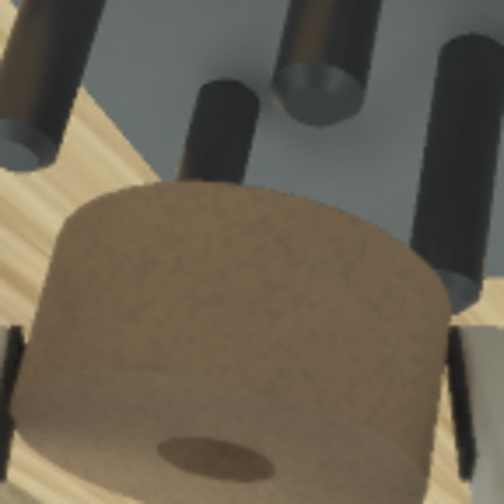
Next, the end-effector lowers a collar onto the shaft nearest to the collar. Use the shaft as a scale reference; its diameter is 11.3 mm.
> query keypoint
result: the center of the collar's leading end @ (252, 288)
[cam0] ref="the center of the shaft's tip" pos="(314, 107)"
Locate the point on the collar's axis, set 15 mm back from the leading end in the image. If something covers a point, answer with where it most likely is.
(225, 417)

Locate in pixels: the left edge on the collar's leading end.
(57, 248)

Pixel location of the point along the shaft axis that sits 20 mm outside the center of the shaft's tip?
(285, 249)

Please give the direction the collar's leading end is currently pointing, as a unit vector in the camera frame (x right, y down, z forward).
[0.18, -0.90, 0.41]

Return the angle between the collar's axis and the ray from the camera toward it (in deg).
64°

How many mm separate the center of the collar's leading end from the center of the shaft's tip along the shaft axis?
27 mm

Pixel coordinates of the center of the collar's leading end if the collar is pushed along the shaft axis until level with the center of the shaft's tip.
(295, 89)

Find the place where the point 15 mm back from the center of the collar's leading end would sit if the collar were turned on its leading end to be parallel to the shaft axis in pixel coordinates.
(225, 414)

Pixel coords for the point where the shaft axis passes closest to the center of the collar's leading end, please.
(273, 304)

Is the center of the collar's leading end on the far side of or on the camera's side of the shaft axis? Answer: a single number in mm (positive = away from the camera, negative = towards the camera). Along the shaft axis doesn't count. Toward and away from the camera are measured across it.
-2

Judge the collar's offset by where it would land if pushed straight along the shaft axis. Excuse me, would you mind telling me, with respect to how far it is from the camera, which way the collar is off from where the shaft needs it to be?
Too near the camera

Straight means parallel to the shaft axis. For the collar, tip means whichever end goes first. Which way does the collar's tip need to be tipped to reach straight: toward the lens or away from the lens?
Away from the lens, by 3°.
